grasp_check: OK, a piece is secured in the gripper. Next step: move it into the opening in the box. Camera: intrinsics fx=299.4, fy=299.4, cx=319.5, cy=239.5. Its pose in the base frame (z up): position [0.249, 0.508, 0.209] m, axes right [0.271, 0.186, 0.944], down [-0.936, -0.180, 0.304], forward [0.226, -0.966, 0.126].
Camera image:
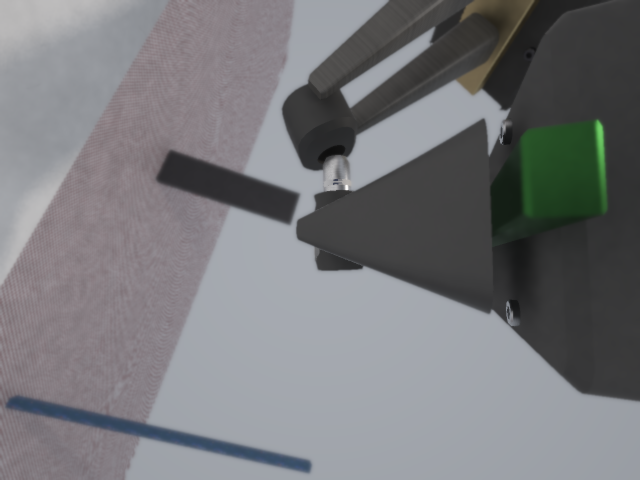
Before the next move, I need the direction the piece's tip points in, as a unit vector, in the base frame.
[0.94, 0.12, -0.33]
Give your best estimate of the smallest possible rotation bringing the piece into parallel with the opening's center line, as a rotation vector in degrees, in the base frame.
[-7, 19, -13]
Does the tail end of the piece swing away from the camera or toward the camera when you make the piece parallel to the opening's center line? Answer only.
Toward
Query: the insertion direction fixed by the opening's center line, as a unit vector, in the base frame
[0.78, -0.13, -0.61]
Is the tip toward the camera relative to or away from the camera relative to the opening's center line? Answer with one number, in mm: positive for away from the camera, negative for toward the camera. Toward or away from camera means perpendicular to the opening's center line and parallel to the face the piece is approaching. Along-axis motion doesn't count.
-4.5
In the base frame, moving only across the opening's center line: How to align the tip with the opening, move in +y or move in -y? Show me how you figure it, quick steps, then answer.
Move right ≈ -0.8 mm, along [0.60, 0.40, 0.69]
Move away from the camera ≈ 4.5 mm, along [0.15, -0.91, 0.39]
y: -0.8 × 0.4 + 4.5 × -0.91 = -4.4 mm
=> -y
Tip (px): (336, 158)
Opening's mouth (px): (331, 154)
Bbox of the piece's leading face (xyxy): [325, 155, 346, 161]
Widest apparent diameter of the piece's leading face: 21 px
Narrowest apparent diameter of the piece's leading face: 7 px
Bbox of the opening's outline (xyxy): [317, 145, 345, 163]
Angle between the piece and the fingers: 88 degrees
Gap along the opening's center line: 4.2 mm
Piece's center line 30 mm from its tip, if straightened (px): (377, 244)
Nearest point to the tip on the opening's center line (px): (336, 165)
